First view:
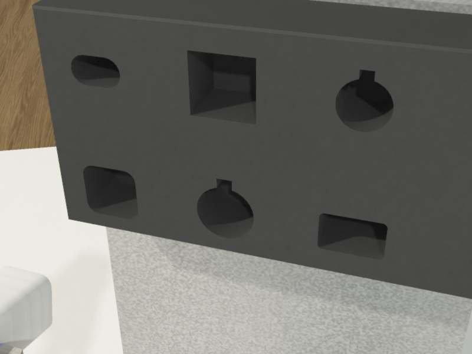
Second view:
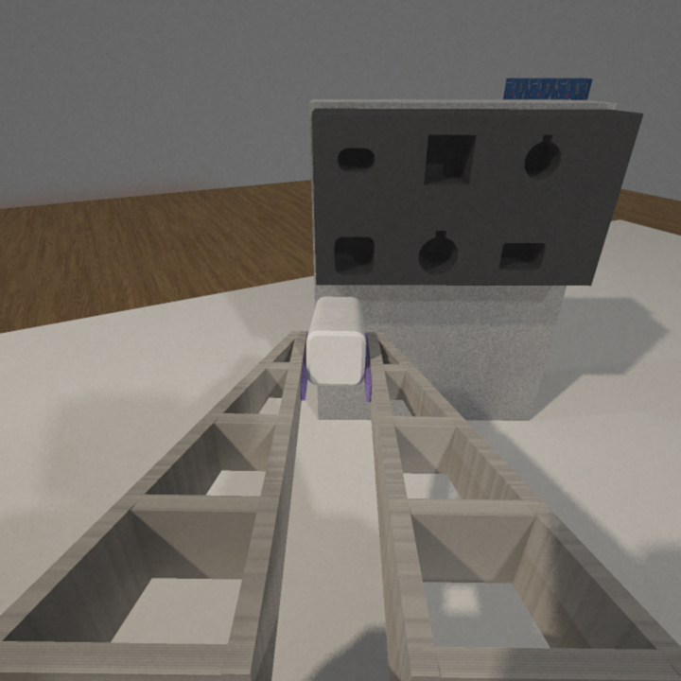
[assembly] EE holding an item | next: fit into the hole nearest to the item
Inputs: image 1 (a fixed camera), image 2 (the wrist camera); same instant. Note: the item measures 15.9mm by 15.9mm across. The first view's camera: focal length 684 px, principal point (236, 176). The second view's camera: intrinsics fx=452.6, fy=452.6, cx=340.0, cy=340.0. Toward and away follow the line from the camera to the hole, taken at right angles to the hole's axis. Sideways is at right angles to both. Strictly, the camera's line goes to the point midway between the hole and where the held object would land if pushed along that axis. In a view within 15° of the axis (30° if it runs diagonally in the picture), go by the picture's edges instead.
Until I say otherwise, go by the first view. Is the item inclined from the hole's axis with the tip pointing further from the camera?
yes
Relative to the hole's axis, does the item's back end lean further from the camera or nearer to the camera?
nearer
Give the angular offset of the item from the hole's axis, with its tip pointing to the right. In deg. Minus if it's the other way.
8
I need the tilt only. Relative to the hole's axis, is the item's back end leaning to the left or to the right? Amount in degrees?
left, 8°
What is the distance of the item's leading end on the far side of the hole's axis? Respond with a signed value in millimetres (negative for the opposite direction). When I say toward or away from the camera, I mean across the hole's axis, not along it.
12.1
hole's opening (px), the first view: (110, 192)
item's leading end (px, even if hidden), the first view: (27, 295)
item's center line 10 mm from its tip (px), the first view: (3, 313)
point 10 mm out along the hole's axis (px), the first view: (94, 211)
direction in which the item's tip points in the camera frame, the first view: [0.32, -0.31, 0.90]
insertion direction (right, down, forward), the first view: [0.32, -0.50, 0.81]
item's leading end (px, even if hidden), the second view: (338, 317)
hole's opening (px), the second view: (354, 256)
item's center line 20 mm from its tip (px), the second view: (337, 334)
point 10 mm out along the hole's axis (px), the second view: (354, 264)
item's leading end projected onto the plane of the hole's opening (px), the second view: (339, 279)
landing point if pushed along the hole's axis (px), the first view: (95, 218)
